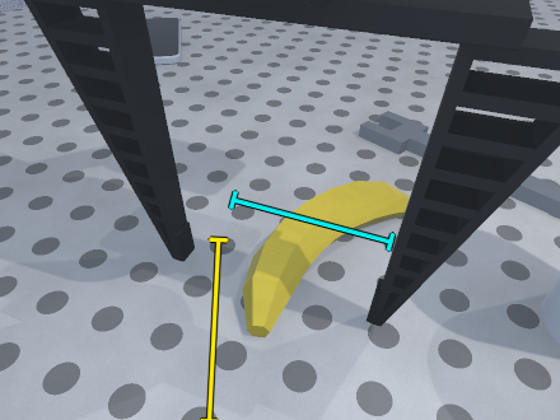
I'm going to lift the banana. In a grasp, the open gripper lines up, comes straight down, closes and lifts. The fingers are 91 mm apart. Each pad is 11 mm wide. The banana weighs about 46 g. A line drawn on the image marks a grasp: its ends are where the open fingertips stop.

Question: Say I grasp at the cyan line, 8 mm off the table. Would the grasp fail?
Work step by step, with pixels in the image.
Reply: Open fingertips: [233, 199] and [390, 241]
Way in: clear.
The fingers overlap it by 16 mm from their tips.
Width at the pads: 31 mm
Once gripped, the pads press on it about 5° from head-on.
Weight: about 46 g
Center of mass: [322, 232], 10 mm horizontally from the middle of where it's gripped
The pads can hold that.
Answer: No.
